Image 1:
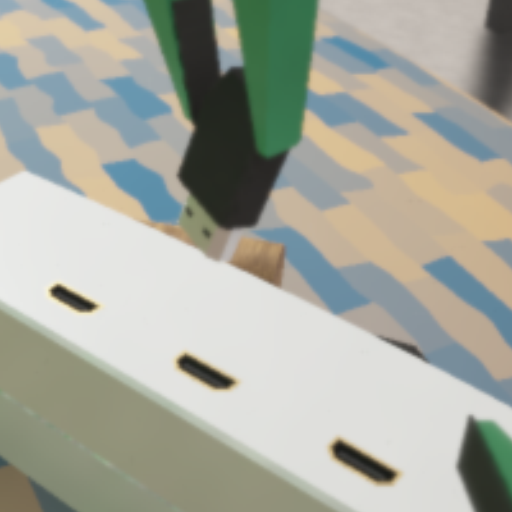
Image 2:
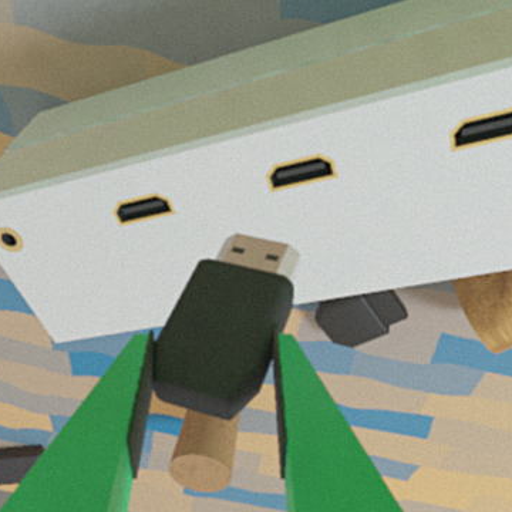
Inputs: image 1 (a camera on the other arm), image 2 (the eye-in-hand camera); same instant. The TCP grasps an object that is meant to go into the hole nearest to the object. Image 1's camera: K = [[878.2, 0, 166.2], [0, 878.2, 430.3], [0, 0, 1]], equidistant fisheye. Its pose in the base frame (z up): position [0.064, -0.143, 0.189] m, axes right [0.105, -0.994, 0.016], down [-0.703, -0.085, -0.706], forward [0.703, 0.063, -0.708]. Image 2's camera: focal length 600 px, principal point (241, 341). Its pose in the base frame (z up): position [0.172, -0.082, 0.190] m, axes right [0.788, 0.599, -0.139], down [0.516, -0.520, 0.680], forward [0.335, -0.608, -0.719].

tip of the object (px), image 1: (200, 238)
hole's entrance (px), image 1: (203, 372)
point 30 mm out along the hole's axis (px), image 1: (210, 259)
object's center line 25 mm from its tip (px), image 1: (244, 128)
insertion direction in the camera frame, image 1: [-0.02, 0.71, 0.71]
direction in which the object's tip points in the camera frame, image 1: [-0.28, 0.62, 0.73]
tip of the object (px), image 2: (263, 246)
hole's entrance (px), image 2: (300, 172)
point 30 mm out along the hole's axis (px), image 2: (289, 245)
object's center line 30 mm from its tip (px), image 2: (201, 381)
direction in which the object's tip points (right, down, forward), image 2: [0.33, -0.77, 0.54]
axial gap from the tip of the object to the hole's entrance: 39 mm
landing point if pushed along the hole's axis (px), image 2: (282, 148)
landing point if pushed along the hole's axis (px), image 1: (193, 392)
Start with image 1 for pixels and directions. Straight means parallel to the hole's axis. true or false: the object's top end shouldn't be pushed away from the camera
false
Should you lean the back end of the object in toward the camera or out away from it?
away
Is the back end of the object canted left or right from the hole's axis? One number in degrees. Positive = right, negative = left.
16
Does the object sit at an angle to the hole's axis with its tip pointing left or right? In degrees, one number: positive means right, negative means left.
-16
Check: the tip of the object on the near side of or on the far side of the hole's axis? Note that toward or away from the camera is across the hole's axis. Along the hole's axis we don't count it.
near side
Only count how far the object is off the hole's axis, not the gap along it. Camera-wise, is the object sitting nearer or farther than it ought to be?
nearer
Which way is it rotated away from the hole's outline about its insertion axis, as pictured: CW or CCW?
CW
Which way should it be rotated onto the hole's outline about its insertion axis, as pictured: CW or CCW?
CCW
